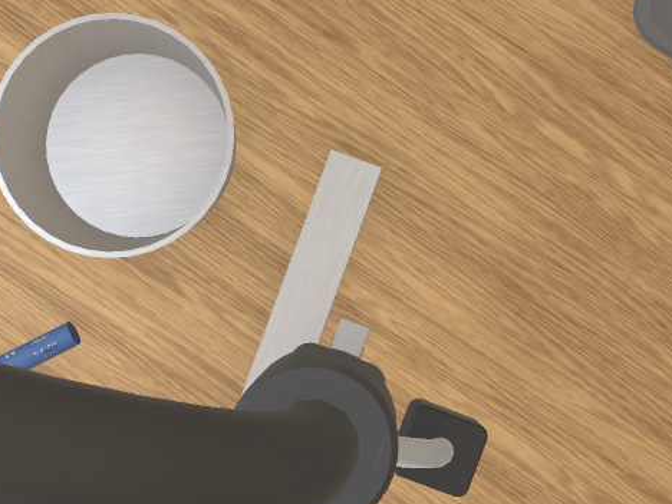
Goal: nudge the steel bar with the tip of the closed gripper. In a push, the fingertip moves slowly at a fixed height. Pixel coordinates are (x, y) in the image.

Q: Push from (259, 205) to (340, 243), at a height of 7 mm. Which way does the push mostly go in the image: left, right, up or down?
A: right

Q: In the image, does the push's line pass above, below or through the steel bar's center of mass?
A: Above it

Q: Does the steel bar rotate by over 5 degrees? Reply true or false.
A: true
